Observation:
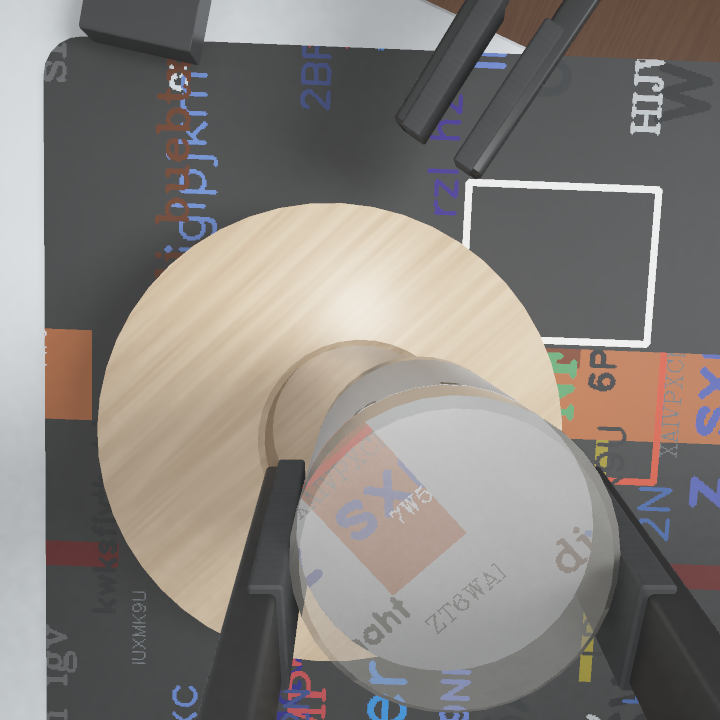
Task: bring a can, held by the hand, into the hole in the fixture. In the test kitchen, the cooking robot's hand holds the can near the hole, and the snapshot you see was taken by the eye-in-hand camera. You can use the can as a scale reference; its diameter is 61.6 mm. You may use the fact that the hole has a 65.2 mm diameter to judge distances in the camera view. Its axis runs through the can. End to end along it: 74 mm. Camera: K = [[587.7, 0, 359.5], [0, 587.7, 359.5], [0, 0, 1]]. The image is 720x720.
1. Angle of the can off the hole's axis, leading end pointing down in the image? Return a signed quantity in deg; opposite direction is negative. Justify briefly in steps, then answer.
Leading end at [416, 455]
50 mm back along its center line: [438, 515]
If it were straight, that would be at [438, 509]
The difference has a component of 5.4 px down in the image
At about 4.37 px/mm, that's 5.4 / 4.37 = 1.2 mm
Its rear end leans asin(1.2 / 50) = 1° that way, so its leading end points up in the image
So: -1
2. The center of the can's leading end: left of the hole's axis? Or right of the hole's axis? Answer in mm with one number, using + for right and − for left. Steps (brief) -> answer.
Leading end at [416, 455], hole at [360, 442]
Gap along the axis ≈ 17.0 mm
Pushed straight in, it lands at [412, 442]
Its miss has a component of 51.7 px right
Scale that way ≈ 2.97 px/mm
Offset = 51.7 / 2.97 = 17.4 mm
So: +17.4
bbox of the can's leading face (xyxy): [324, 362, 510, 544]
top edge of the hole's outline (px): [360, 345]
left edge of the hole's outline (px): [263, 442]
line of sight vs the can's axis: 16°
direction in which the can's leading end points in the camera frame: [0.00, -0.11, 0.99]
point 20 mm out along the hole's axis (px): [360, 457]
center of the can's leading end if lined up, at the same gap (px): [360, 454]
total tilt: 1°
